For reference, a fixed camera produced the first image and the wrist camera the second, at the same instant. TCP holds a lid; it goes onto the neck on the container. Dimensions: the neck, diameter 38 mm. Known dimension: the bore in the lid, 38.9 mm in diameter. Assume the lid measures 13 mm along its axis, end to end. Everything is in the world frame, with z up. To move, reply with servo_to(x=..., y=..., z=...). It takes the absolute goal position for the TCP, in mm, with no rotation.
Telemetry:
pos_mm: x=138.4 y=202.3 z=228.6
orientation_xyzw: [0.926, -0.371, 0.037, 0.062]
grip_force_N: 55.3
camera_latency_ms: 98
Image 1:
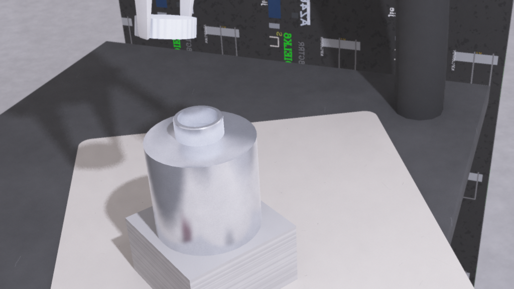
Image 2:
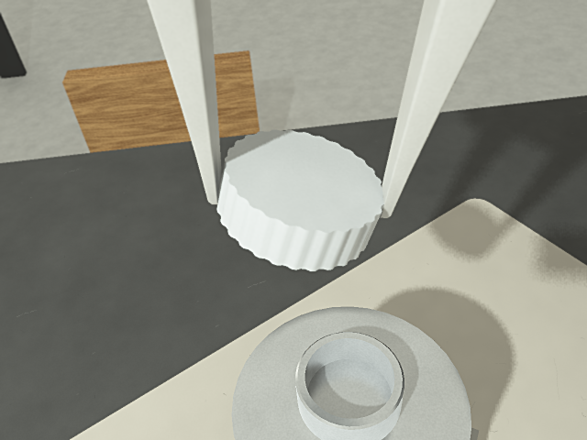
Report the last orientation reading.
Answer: [0.926, -0.371, 0.037, 0.062]

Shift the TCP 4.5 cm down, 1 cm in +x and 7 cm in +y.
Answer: servo_to(x=148.4, y=272.3, z=183.6)
